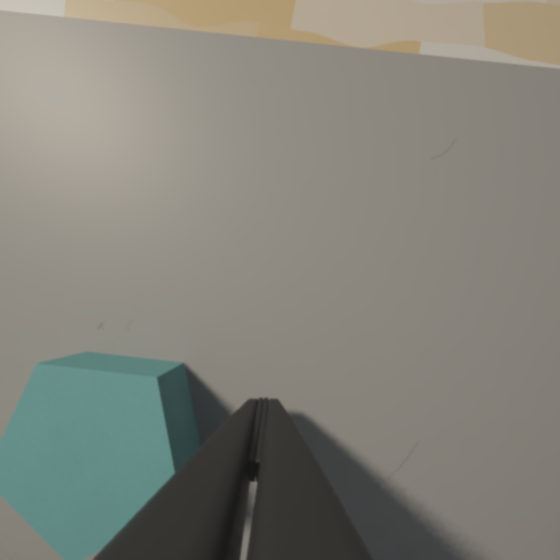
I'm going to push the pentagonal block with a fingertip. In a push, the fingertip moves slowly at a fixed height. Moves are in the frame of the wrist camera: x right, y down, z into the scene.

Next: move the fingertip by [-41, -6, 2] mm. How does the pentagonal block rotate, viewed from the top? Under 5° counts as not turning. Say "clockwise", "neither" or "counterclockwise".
counterclockwise
